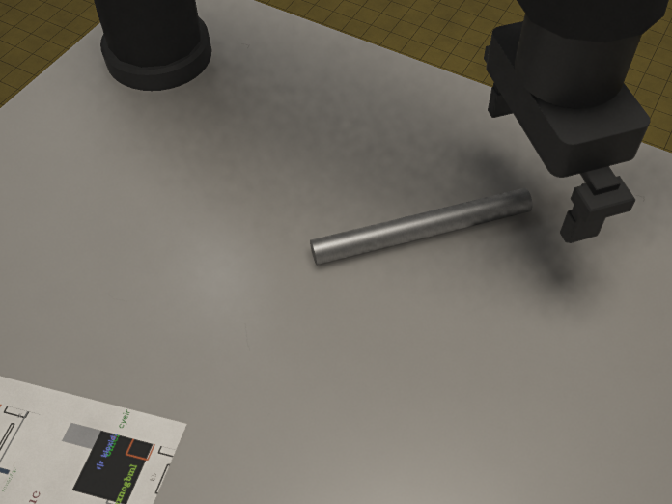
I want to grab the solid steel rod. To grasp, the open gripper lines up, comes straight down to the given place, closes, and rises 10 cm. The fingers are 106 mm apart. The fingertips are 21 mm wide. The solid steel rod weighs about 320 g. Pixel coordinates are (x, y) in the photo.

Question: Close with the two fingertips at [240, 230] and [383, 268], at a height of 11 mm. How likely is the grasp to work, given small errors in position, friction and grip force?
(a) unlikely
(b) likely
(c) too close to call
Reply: a
